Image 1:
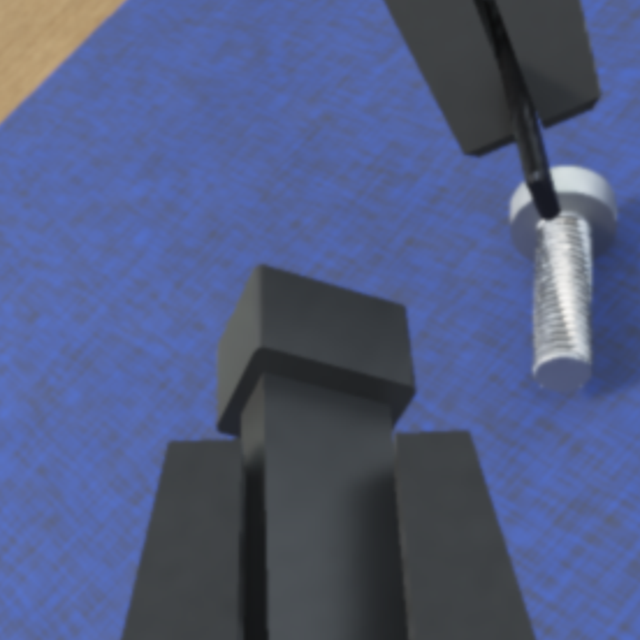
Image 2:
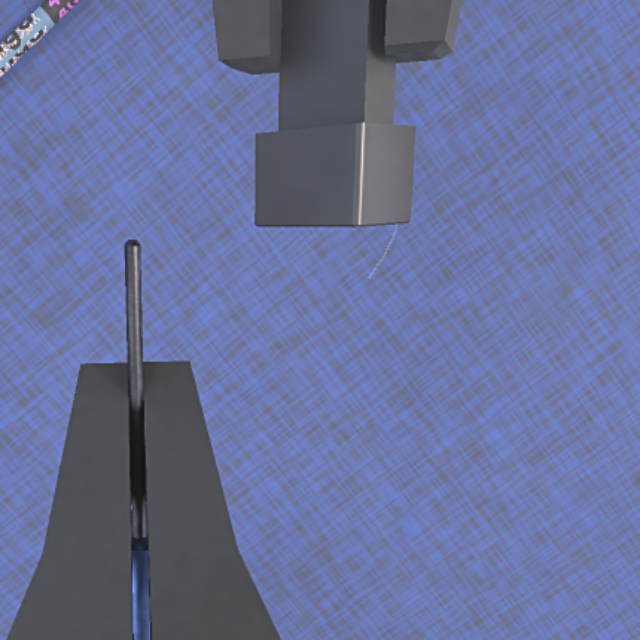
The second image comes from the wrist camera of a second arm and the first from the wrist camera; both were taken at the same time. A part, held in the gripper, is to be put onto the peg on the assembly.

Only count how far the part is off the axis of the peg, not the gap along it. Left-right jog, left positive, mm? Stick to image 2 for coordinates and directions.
26.9 mm
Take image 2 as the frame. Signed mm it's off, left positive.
-26.9 mm
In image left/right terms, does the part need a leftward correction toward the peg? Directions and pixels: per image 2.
Yes
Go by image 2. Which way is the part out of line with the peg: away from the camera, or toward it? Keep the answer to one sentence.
It is out of line away from the camera.
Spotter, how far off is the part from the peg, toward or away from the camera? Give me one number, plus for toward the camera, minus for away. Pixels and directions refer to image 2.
-6.3 mm
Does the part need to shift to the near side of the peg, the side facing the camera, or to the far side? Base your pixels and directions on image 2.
near
